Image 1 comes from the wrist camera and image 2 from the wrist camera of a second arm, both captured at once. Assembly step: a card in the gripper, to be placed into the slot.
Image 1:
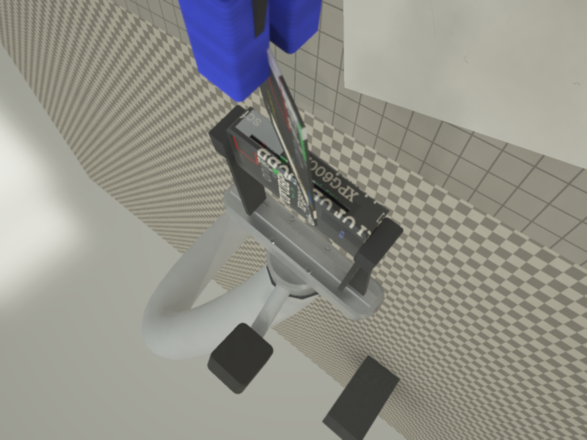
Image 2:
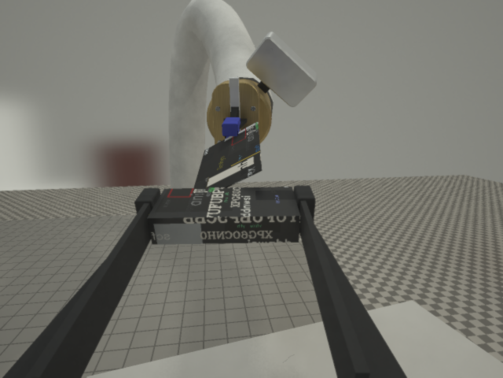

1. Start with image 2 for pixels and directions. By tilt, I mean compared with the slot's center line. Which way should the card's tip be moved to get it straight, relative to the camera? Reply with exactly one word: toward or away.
toward
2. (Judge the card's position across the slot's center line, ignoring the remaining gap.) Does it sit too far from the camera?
No.
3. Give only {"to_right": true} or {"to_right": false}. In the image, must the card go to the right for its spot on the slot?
{"to_right": true}
